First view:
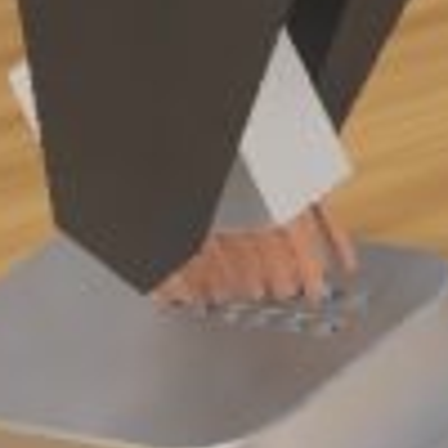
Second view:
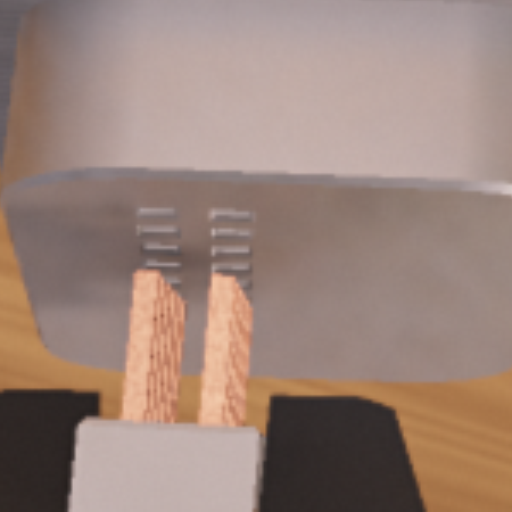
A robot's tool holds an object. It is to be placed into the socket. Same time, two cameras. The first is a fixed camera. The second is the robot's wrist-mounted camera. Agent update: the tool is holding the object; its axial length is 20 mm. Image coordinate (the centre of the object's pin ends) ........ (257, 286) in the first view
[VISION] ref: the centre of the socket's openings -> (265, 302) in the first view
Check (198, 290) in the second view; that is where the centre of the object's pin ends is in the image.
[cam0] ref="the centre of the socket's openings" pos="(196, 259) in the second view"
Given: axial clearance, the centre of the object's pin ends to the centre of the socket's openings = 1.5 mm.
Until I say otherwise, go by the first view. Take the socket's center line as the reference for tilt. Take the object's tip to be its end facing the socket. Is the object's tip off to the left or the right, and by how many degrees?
The right, 3°
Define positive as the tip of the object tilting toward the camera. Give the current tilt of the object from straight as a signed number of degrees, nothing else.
7
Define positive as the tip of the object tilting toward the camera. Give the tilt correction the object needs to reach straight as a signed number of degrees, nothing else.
-7
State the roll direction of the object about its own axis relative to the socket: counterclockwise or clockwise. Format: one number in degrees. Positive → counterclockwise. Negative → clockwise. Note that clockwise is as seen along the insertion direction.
2
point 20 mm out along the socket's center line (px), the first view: (167, 62)
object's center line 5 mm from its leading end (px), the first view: (228, 225)
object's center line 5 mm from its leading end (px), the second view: (188, 401)
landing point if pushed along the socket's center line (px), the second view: (200, 259)
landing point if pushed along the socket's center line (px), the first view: (264, 303)
